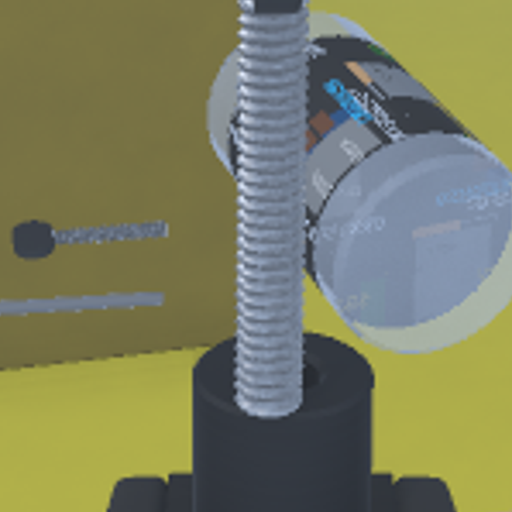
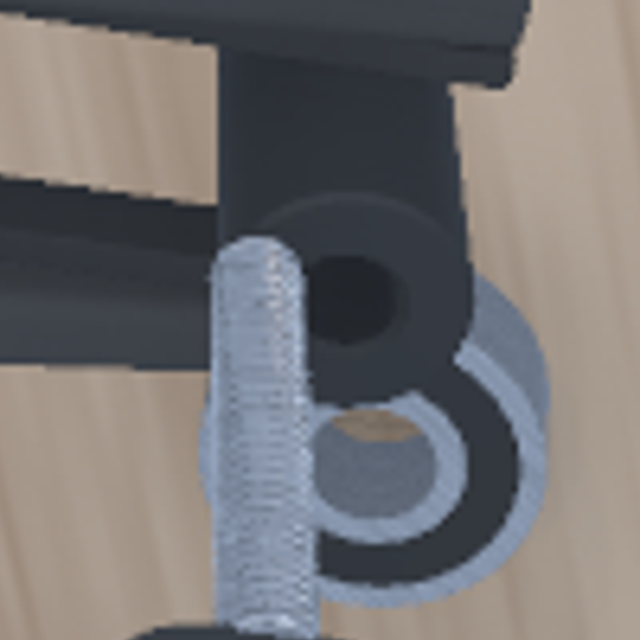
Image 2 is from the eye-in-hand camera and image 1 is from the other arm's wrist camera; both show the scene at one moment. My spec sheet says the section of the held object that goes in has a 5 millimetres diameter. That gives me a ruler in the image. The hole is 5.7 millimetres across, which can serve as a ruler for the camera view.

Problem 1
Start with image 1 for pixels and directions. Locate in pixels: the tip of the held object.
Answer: (268, 402)
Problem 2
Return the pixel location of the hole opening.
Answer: (283, 369)
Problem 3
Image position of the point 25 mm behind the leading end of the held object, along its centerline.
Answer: (273, 78)
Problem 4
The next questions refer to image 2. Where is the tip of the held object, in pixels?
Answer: (256, 273)
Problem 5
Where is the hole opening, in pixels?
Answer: (346, 305)
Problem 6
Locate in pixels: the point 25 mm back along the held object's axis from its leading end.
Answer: (265, 575)
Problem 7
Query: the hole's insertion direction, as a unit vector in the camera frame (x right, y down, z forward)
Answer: [0.01, -0.42, 0.91]
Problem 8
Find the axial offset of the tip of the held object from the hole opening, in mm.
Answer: 0.2 mm
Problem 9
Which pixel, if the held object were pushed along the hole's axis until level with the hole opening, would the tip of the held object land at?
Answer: (256, 272)
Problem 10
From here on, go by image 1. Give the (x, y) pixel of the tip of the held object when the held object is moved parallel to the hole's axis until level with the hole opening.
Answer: (268, 404)
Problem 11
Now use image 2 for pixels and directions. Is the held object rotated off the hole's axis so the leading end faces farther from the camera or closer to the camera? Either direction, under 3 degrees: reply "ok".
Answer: ok
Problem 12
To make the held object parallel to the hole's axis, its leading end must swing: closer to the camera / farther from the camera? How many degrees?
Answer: farther, 0.7 degrees
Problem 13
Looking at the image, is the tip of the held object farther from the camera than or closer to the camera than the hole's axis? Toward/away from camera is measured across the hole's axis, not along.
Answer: closer
